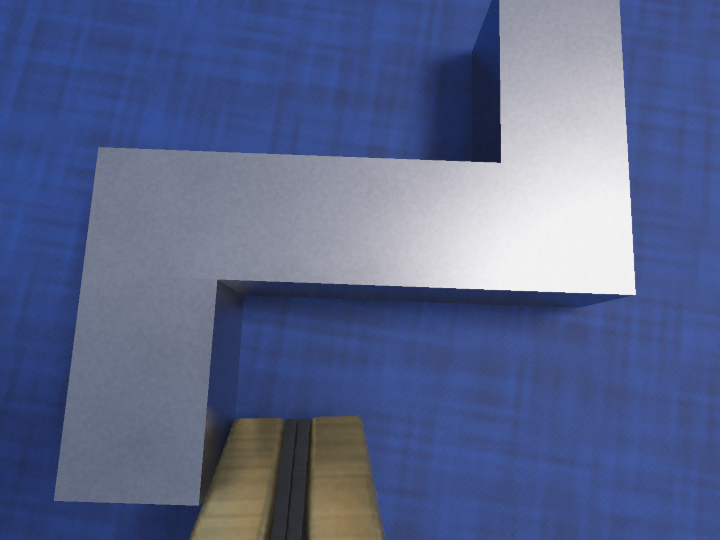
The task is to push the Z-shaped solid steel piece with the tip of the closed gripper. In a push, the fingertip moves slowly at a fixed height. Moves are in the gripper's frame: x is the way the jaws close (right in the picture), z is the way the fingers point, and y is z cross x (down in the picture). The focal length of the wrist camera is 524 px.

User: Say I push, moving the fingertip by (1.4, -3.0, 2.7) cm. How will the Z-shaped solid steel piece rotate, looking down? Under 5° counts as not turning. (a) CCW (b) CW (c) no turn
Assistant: c

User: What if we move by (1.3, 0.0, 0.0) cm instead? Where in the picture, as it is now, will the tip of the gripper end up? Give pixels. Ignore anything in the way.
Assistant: (366, 442)
